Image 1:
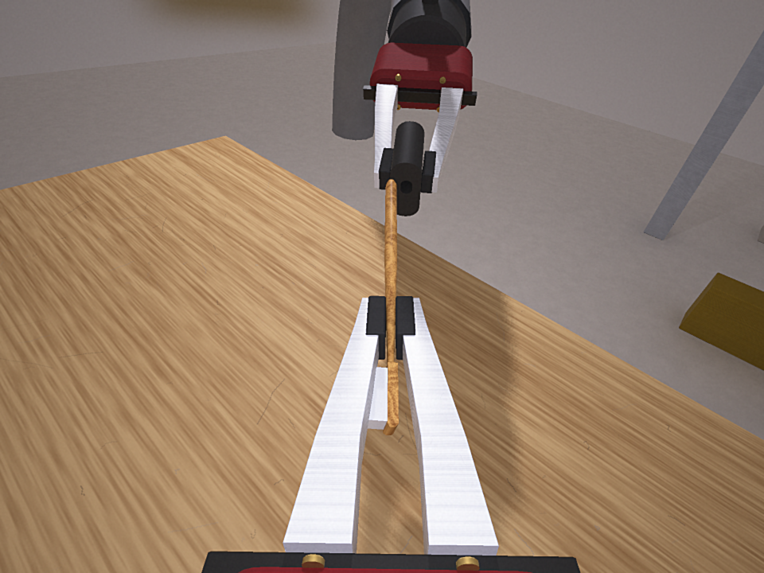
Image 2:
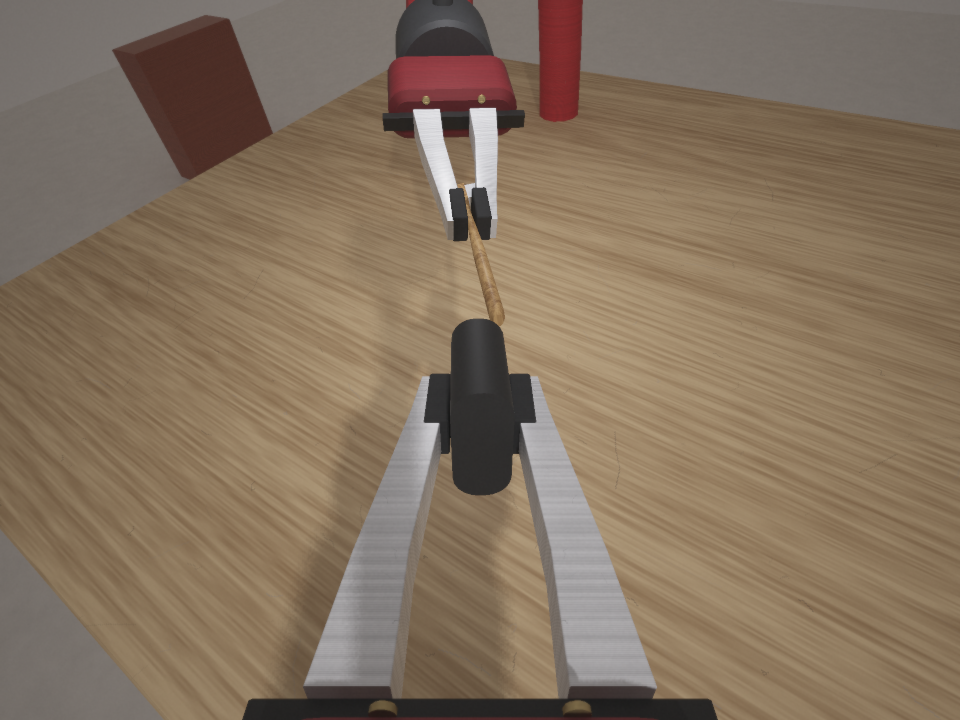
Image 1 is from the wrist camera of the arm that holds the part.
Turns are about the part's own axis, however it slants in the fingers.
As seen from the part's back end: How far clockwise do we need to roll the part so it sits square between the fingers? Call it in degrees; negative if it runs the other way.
-10

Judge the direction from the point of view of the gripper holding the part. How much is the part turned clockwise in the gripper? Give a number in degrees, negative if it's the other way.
10

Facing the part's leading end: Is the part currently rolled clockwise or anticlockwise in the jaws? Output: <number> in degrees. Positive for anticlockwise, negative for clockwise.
10

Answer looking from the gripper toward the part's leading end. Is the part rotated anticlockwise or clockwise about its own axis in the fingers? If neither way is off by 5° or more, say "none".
clockwise
